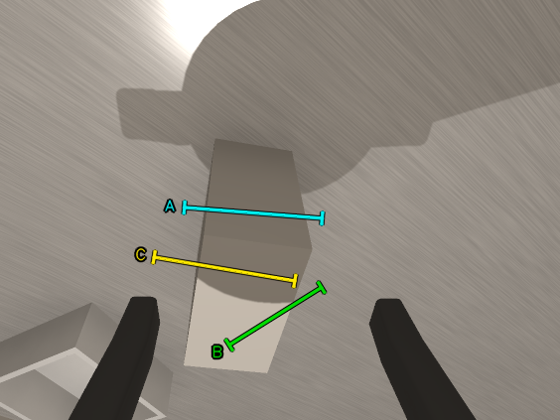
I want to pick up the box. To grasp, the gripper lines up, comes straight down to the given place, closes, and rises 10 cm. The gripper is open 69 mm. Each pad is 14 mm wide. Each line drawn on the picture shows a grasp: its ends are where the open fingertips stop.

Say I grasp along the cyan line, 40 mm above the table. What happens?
It's held firmly, and lifts cleanly.
